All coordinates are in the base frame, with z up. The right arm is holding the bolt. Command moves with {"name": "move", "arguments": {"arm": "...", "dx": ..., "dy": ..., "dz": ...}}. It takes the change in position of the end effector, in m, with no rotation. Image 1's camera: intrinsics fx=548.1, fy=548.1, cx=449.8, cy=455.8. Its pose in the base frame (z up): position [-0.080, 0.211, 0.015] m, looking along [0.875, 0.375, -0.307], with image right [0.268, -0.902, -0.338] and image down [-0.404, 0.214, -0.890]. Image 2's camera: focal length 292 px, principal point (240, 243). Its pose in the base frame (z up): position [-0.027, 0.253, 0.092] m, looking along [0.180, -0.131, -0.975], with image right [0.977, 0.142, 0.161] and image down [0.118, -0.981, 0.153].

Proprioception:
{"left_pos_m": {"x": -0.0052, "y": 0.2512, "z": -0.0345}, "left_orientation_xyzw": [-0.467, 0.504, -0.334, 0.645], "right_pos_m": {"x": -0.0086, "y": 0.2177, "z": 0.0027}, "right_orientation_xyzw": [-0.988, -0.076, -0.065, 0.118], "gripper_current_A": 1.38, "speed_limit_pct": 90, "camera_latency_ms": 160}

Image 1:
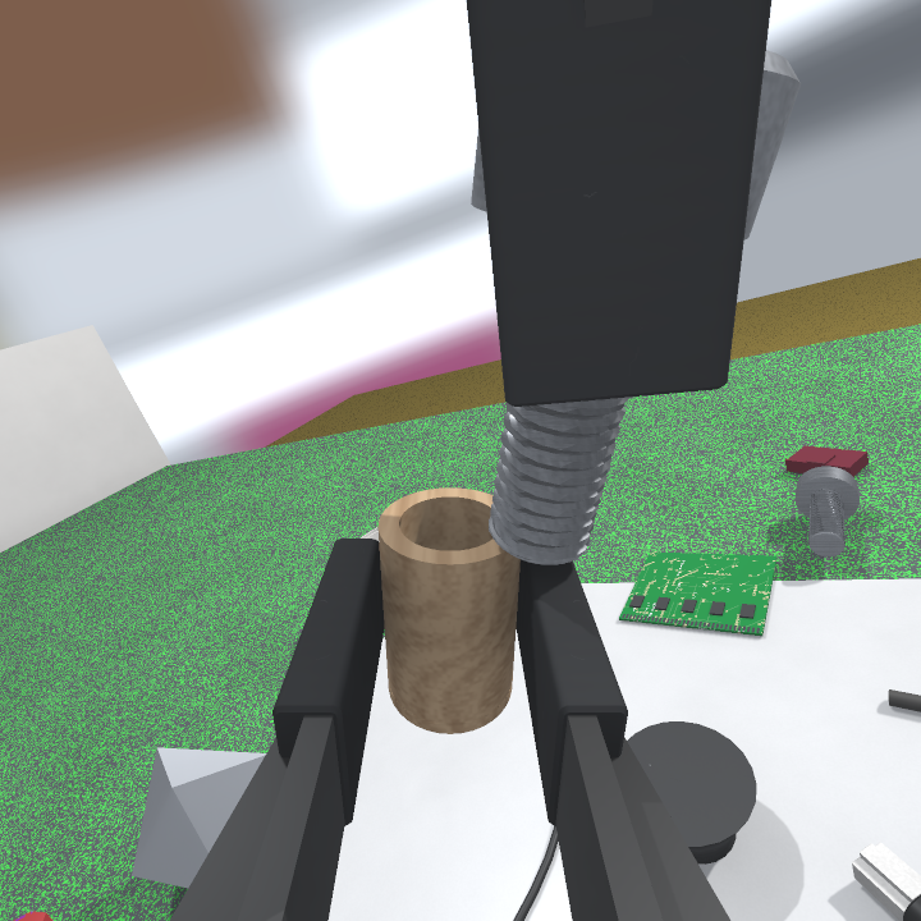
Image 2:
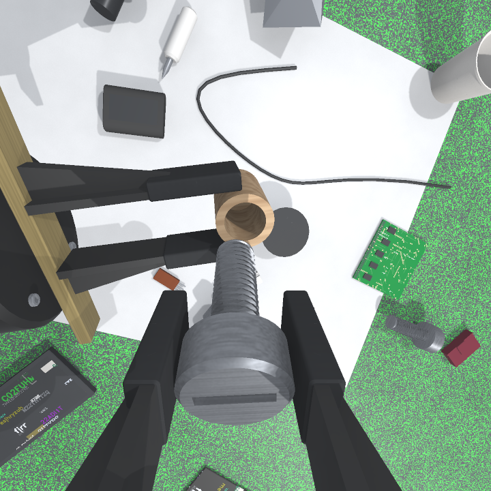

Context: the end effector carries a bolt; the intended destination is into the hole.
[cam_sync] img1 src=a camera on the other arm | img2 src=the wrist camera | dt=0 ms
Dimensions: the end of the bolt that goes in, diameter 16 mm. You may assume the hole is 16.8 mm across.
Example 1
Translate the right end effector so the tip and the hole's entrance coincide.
{"name": "move", "arguments": {"arm": "right", "dx": 0.0014, "dy": 0.0140, "dz": 0.0041}}
